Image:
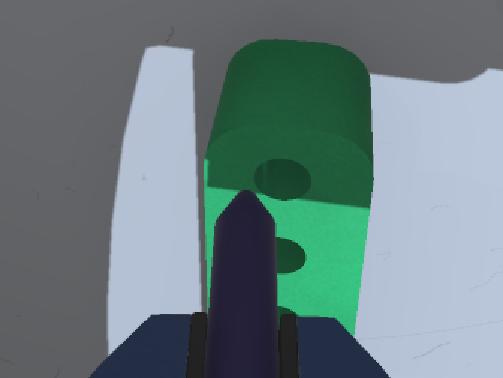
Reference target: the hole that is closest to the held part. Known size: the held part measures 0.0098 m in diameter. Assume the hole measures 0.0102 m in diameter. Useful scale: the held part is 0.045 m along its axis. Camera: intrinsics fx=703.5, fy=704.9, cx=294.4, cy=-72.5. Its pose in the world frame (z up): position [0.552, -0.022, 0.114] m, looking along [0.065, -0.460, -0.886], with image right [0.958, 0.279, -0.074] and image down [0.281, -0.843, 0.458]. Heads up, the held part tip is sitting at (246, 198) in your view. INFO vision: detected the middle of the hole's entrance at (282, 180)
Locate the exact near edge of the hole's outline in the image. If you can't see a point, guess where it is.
(286, 159)

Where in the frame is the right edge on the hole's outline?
(311, 184)

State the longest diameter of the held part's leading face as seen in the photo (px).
21 px

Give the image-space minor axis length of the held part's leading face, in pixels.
15 px

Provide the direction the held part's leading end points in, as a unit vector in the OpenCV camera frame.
[-0.04, -0.45, 0.89]

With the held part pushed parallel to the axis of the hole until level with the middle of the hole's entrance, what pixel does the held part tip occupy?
(251, 166)

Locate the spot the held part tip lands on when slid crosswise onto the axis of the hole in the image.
(278, 212)

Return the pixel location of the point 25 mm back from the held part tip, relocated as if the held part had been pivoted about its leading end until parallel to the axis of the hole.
(221, 346)

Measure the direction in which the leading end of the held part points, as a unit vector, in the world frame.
[-0.11, -0.04, -0.99]

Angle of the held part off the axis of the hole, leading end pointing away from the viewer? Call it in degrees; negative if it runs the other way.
+1

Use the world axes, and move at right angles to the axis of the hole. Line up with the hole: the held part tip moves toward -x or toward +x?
+x

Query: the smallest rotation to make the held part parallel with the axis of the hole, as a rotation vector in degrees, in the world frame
[2, -6, 0]

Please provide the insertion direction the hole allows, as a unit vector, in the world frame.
[0.00, 0.00, -1.00]

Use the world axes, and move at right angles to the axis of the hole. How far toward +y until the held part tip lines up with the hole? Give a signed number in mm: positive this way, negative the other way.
-1

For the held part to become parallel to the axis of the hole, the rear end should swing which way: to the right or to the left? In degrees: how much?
Left, 6 deg

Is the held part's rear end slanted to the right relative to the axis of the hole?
Yes

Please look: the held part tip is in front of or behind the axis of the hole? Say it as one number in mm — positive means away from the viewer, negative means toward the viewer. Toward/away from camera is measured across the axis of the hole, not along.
-2

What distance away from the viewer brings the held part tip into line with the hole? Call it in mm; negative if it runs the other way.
+2
